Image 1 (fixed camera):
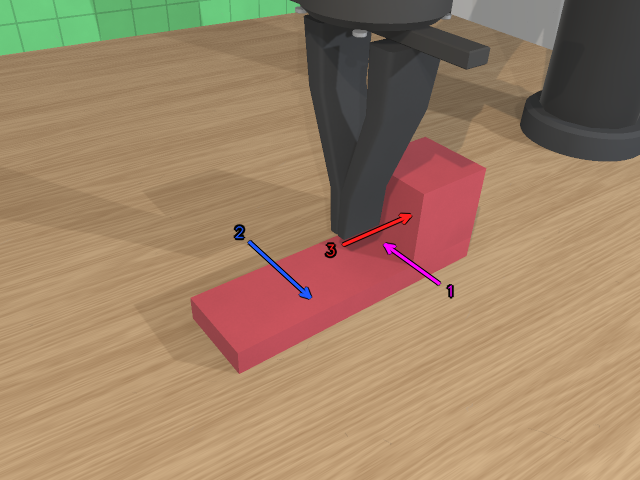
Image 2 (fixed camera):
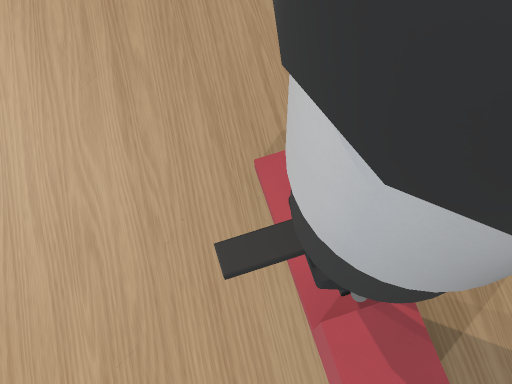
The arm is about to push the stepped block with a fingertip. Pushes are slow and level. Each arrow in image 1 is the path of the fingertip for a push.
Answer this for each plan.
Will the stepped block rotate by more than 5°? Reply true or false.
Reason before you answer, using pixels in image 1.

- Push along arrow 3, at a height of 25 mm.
Center of mass: [380, 236]
Path: [343, 244] to [409, 215]
The line of the push goes through the center of mass.
That leaves almost no lever to turn it.
Answer: false
